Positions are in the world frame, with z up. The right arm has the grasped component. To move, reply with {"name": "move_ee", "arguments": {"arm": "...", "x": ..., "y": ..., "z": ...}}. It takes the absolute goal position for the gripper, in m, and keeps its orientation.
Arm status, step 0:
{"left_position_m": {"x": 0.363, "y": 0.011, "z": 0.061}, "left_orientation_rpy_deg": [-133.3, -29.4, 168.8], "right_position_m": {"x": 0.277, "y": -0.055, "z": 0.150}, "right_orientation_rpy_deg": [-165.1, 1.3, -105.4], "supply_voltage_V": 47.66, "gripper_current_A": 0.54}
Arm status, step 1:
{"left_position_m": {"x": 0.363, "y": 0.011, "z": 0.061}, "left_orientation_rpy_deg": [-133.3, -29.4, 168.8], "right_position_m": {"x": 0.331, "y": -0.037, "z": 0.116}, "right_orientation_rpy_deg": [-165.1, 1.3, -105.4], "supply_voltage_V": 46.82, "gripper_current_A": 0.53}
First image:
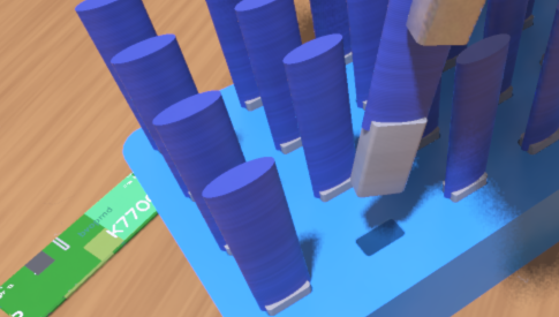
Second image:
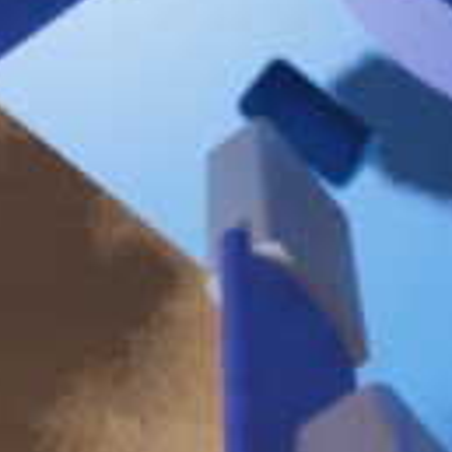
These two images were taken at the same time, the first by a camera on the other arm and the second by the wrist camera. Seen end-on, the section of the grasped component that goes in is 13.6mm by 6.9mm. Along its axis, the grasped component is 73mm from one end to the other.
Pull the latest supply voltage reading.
46.82 V

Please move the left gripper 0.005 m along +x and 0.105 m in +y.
{"name": "move_ee", "arguments": {"arm": "left", "x": 0.368, "y": 0.116, "z": 0.061}}
